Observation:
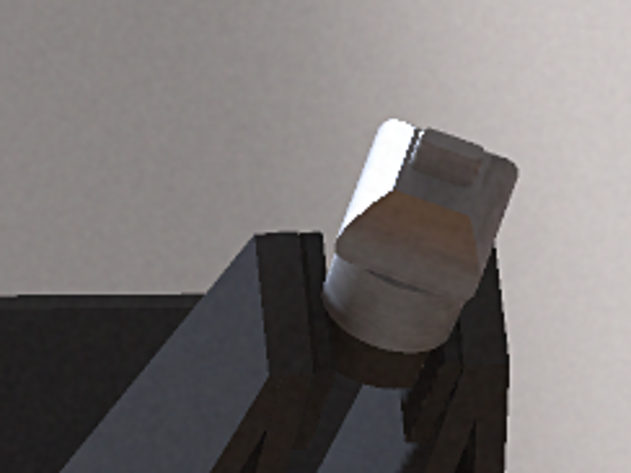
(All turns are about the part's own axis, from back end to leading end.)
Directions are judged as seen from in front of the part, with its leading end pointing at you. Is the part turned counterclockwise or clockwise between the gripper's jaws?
clockwise

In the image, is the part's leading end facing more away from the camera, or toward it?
toward

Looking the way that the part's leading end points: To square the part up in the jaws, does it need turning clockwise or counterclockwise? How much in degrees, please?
25° clockwise

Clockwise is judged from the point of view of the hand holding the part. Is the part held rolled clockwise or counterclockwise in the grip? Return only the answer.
counterclockwise
